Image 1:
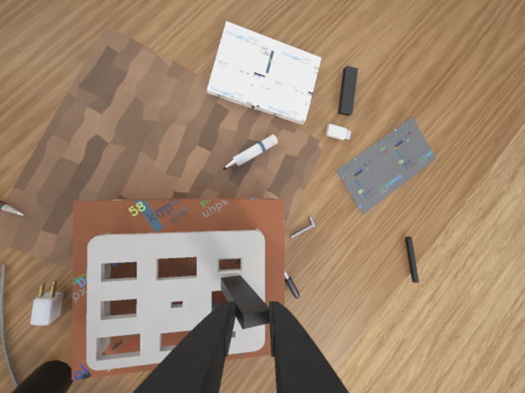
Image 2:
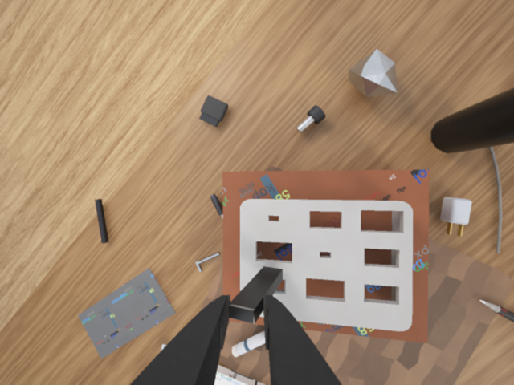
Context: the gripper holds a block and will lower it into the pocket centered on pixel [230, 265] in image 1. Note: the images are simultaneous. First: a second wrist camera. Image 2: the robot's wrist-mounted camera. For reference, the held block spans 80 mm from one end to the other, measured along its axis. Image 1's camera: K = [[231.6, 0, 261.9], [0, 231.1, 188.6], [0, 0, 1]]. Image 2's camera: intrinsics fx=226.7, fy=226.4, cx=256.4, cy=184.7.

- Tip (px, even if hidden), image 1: [230, 281]
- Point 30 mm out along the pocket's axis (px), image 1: [231, 275]
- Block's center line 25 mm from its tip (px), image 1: [236, 290]
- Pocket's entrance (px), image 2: [273, 285]
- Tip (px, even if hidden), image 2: [273, 272]
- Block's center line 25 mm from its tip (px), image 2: [265, 282]
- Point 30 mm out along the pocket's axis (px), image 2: [270, 300]
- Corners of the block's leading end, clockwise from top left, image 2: [264, 266], [282, 269], [282, 278], [264, 275]
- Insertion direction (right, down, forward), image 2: [0.18, -0.01, 0.98]
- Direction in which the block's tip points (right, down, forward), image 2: [0.37, -0.03, 0.93]
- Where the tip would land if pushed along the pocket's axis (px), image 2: [273, 271]
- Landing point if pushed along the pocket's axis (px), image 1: [230, 280]
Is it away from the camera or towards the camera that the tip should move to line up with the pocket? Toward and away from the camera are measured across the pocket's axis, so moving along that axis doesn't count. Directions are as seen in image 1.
Towards
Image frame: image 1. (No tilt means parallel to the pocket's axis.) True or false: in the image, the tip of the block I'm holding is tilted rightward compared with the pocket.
False
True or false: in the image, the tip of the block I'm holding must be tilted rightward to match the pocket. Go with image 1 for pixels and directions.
True
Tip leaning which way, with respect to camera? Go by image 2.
Toward the camera.
